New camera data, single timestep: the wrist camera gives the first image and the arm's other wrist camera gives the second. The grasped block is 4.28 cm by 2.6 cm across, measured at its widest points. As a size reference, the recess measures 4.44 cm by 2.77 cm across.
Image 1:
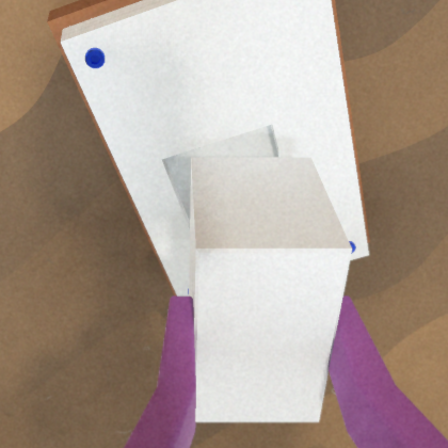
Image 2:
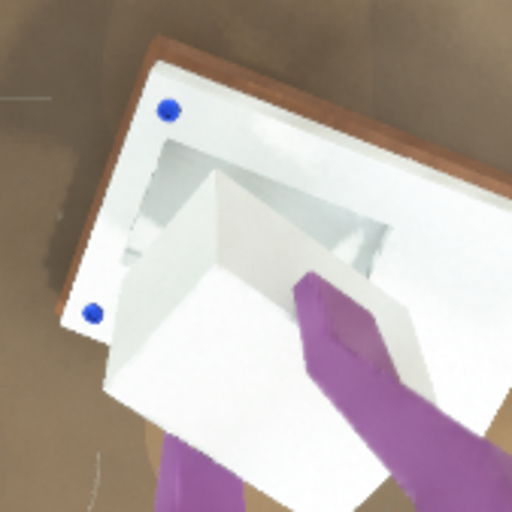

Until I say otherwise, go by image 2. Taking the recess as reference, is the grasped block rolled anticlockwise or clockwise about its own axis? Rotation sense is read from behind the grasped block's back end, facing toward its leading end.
clockwise
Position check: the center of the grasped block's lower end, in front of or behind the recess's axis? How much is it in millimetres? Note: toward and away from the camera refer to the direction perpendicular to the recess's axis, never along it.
1 mm behind
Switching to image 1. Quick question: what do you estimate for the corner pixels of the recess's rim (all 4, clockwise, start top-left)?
x=161, y=159, x=272, y=124, x=304, y=255, x=210, y=282
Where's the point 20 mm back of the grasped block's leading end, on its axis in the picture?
x=254, y=290
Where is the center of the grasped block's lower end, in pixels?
x=244, y=238
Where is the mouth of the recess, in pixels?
x=238, y=211
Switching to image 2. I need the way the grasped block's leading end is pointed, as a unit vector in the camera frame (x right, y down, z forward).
[-0.02, -0.31, 0.95]
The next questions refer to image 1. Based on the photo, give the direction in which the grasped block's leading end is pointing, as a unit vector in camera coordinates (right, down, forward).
[0.00, -0.54, 0.84]
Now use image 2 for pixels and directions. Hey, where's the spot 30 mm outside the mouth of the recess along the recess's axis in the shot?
x=233, y=323
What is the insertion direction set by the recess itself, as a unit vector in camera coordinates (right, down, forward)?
[0.12, -0.30, 0.95]
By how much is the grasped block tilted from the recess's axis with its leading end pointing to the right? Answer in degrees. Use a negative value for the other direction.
-7.9
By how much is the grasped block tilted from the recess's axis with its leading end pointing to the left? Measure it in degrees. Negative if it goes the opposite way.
7.9
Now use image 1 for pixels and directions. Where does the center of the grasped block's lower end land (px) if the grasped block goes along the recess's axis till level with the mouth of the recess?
x=234, y=199
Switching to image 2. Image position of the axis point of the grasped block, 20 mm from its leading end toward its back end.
x=271, y=352
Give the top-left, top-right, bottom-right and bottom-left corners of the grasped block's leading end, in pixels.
x=216, y=170, x=403, y=307, x=312, y=403, x=126, y=277
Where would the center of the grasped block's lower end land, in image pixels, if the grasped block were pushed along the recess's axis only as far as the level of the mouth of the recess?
x=275, y=254
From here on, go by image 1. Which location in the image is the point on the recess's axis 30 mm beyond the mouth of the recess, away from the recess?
x=260, y=291
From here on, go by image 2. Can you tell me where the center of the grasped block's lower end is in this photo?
x=266, y=293
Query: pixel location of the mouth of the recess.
x=253, y=246
